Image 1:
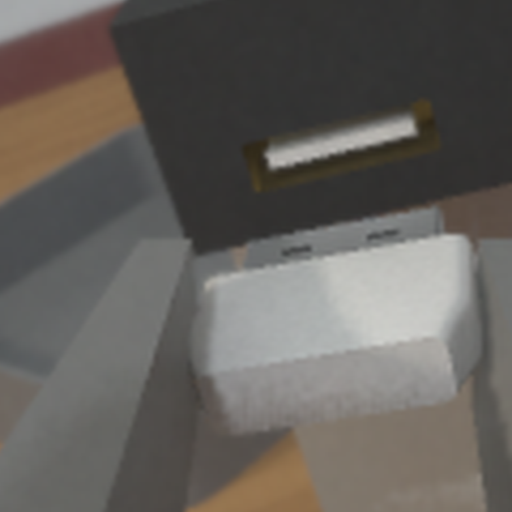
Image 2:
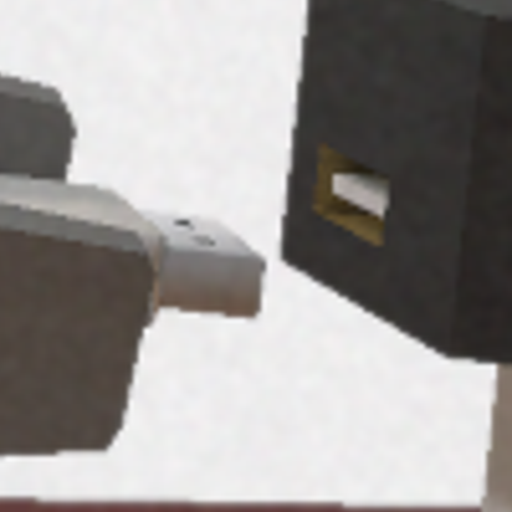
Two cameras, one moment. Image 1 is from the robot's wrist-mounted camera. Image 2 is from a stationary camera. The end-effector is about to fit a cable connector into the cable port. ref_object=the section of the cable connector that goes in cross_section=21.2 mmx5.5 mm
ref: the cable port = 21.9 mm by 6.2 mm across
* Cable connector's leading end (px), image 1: (348, 245)
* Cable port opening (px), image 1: (340, 147)
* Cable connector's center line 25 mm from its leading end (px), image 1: (329, 369)
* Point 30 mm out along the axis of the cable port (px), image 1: (332, 273)
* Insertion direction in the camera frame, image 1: [0.03, -0.49, 0.87]
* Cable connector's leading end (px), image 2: (238, 268)
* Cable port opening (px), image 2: (350, 194)
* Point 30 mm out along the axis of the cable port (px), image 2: (29, 162)
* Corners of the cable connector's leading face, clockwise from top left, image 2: (219, 217), (267, 258), (259, 320), (211, 277)
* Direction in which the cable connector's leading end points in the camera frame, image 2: [0.98, 0.14, 0.14]
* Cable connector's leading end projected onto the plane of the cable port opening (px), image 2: (337, 277)
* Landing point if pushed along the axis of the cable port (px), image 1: (350, 209)
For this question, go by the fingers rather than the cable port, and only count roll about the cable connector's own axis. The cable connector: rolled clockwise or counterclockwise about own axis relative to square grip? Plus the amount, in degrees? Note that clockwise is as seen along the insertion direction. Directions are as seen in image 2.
Counterclockwise, 14 degrees
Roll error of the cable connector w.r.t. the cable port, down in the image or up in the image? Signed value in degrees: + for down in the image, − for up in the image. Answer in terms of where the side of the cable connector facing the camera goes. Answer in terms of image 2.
2
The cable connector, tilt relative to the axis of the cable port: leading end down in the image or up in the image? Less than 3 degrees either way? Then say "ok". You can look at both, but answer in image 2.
ok
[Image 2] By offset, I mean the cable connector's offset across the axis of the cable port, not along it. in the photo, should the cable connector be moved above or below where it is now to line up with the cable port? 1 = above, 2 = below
1
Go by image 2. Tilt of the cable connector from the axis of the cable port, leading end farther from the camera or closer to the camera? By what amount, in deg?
Closer, 3 degrees
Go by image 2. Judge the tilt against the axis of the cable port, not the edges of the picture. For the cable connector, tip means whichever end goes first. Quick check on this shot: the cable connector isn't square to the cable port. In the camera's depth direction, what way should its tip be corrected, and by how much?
Away from the camera, 3°
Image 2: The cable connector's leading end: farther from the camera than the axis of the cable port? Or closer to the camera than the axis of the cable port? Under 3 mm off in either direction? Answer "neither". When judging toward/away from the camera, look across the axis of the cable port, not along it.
neither
